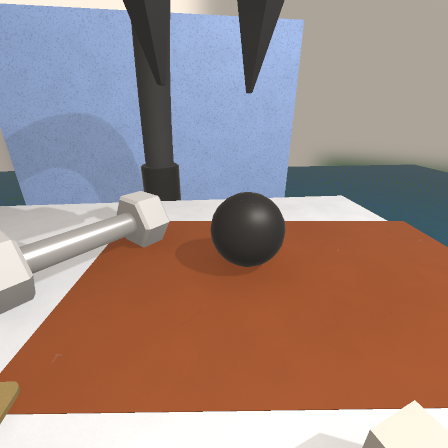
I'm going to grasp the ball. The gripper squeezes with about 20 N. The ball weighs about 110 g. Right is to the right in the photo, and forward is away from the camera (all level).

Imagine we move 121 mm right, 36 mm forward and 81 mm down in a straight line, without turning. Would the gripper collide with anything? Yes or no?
No
